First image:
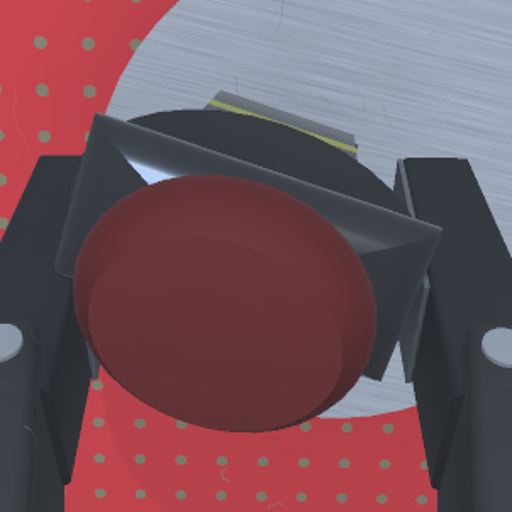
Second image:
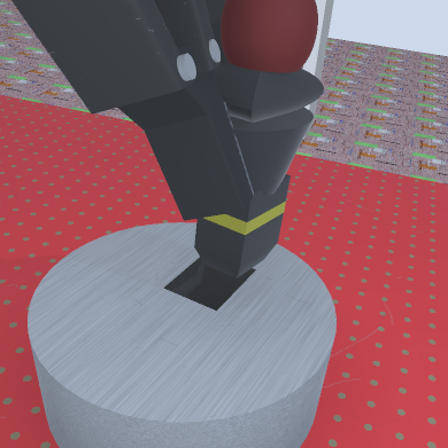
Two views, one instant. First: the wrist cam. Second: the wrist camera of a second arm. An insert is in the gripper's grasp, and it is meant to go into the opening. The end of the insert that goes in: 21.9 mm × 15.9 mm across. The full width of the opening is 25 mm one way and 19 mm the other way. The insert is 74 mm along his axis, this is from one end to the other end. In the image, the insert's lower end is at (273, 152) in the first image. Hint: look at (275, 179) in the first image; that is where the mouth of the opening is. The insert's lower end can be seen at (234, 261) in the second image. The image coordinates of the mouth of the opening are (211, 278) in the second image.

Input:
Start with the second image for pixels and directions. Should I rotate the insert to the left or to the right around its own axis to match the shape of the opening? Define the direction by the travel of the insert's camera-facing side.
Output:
right
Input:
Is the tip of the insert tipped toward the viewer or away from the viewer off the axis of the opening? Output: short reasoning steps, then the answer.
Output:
Tip at (234, 261)
50 mm back along its center line: (259, 94)
If it were straight, that would be at (249, 98)
The difference has a component of 6.0 px away from the viewer
At about 1.24 px/mm, that's 6.0 / 1.24 = 4.8 mm
Its tail end leans asin(4.8 / 50) = 6° that way, so its tip points toward the viewer
Answer: toward
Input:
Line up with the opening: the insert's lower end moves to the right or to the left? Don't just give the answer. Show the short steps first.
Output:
Tip at (234, 261), opening at (211, 278)
Gap along the axis ≈ 7.9 mm
Pushed straight in, it lands at (233, 282)
Its miss has a component of 21.9 px to the right
Scale that way ≈ 3.18 px/mm
Offset = 21.9 / 3.18 = 6.9 mm
Answer: left
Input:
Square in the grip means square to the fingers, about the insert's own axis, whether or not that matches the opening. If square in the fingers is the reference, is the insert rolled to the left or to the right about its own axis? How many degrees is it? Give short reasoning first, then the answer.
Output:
Across its tip, its midline runs from (219, 254) to (250, 268)
Square in the fingers, that would run from (217, 257) to (253, 266)
So it's rolled about 17° to the left
Answer: left, 17 degrees
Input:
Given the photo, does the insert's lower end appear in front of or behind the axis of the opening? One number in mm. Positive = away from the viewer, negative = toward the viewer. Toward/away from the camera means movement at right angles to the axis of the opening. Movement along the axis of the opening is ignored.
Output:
-1.1
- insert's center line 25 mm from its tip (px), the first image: (261, 189)
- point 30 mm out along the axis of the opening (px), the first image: (284, 235)
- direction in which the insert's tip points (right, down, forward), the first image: [0.10, -0.28, 0.96]
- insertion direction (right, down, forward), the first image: [-0.01, -0.31, 0.95]
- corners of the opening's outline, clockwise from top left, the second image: (163, 288), (207, 250), (256, 269), (216, 310)
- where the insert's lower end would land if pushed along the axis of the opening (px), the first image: (271, 141)
